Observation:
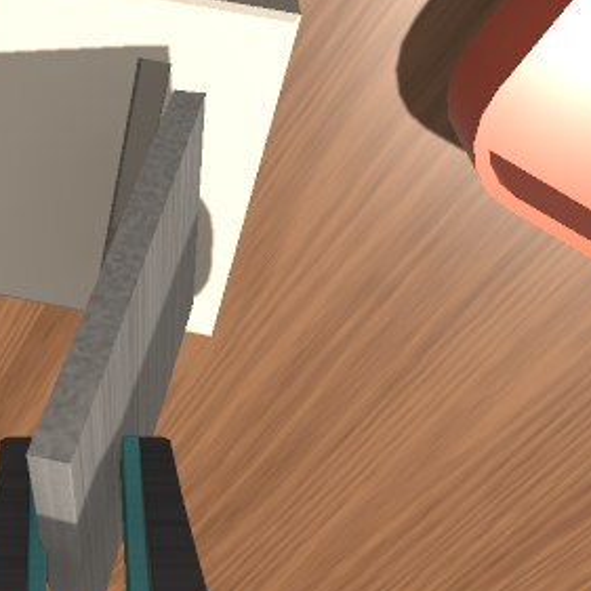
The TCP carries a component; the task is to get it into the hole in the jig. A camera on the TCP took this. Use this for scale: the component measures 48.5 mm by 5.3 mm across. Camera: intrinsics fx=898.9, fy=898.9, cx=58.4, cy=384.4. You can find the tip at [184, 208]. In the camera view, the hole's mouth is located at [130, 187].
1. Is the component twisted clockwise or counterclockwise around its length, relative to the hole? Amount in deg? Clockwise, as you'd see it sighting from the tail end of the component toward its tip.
Counterclockwise, 8°
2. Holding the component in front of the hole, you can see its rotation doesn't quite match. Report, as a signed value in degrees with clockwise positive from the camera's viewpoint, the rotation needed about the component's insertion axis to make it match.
+8 degrees
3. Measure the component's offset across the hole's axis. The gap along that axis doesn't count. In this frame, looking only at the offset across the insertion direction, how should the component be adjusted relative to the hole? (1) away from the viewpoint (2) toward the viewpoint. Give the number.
1
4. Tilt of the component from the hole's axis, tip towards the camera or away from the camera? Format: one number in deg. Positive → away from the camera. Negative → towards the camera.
-15
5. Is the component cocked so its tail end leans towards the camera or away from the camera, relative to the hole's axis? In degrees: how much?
Away, 15°
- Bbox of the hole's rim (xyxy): [96, 57, 171, 297]
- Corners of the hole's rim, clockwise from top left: [138, 57], [171, 63], [124, 297], [96, 291]
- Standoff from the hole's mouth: 9 mm
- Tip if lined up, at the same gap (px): [126, 207]
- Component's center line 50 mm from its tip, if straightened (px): [170, 362]
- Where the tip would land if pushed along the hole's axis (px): [186, 187]
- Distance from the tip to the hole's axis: 11 mm
